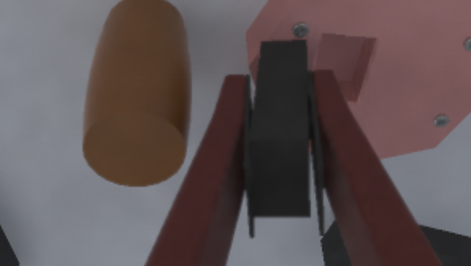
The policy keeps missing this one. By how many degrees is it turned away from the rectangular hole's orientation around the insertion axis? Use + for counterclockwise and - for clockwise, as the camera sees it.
12°

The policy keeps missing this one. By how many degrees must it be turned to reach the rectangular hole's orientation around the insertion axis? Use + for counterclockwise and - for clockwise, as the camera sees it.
-12°

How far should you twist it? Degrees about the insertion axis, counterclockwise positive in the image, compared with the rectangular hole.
-12

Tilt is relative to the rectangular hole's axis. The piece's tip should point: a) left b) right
a

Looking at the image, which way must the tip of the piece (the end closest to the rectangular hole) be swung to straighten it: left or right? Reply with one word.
left

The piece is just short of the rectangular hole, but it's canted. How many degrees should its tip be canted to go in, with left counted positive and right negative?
+4°

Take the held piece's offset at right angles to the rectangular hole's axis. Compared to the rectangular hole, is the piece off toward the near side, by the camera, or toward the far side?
Toward the near side, 4.8 mm.

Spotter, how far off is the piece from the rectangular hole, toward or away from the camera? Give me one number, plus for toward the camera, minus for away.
+4.8 mm

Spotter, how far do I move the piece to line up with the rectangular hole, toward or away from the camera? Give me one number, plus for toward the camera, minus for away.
-4.8 mm

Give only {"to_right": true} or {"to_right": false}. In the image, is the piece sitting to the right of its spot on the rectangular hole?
{"to_right": false}

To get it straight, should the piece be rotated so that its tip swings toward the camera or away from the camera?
Toward the camera
